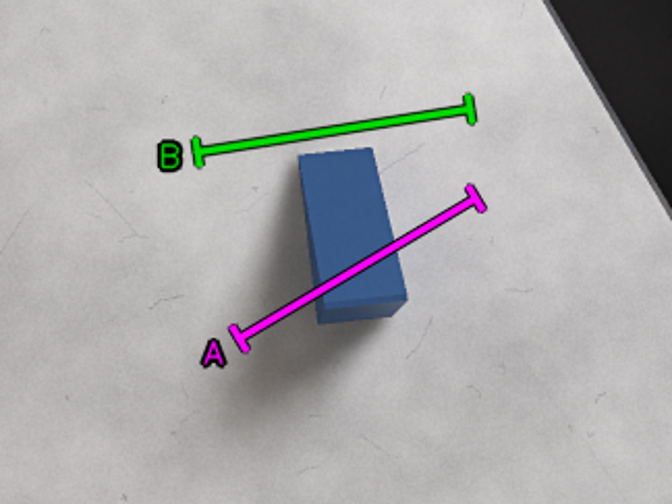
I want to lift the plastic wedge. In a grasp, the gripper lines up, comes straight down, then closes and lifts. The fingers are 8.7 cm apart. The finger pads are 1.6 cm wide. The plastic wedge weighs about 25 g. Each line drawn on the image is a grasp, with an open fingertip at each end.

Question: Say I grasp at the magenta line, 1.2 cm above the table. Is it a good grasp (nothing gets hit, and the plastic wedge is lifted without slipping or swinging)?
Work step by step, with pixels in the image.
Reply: Open fingertips: (239, 338) and (475, 198)
Way in: clear.
The fingers overlap it by 2.4 cm from their tips.
Width at the pads: 3.2 cm
Once gripped, the pads press on it head-on.
Weight: about 25 g
Center of mass: (351, 252), 0.7 cm horizontally from the middle of where it's gripped
The pads can hold that.
Answer: Yes
